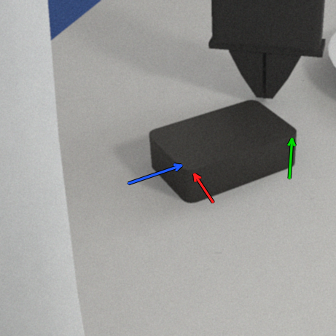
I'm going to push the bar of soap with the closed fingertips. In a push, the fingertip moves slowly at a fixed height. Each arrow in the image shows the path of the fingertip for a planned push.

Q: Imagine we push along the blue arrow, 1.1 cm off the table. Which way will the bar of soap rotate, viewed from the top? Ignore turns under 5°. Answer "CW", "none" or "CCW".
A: none
